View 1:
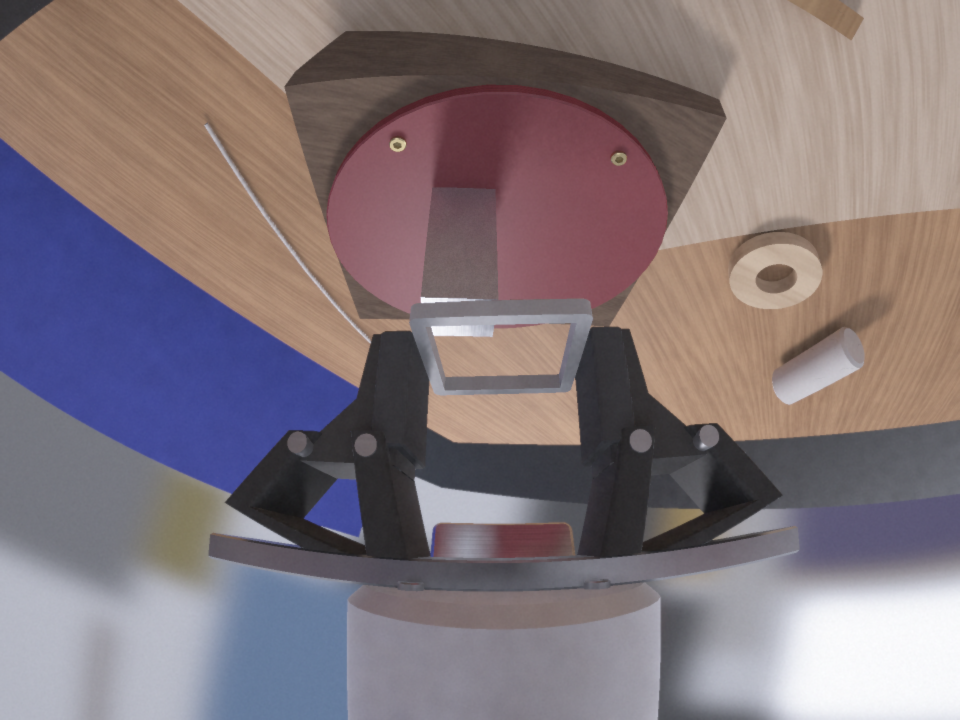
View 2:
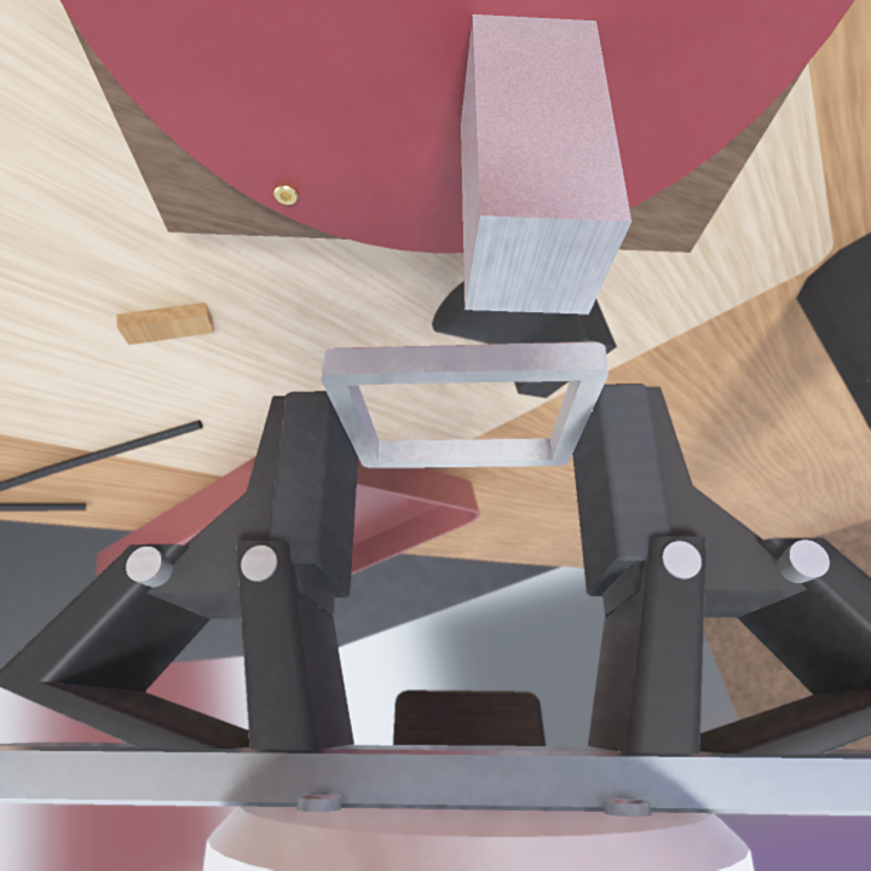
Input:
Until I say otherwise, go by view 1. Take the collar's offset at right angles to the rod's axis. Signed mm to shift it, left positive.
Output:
11 mm

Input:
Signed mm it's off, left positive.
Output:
-11 mm

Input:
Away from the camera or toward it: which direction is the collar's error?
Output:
Toward the camera.

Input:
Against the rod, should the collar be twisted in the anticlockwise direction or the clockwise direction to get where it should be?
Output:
clockwise

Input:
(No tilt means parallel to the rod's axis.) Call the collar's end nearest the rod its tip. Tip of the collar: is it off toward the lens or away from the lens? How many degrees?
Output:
Away from the lens, 3°

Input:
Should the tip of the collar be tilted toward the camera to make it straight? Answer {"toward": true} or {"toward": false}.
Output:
{"toward": true}
